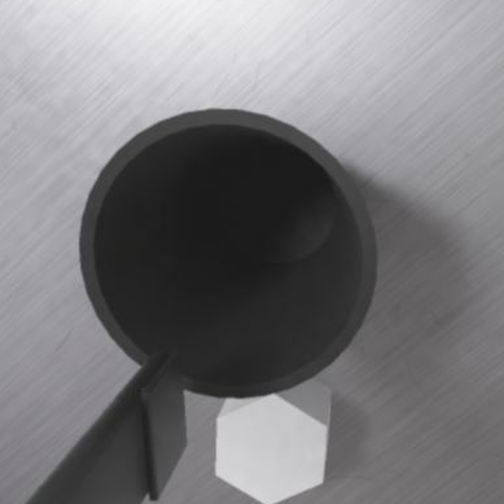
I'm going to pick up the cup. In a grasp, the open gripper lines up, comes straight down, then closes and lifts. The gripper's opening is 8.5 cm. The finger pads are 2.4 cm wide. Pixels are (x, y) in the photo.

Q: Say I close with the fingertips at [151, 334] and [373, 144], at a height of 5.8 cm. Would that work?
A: Yes
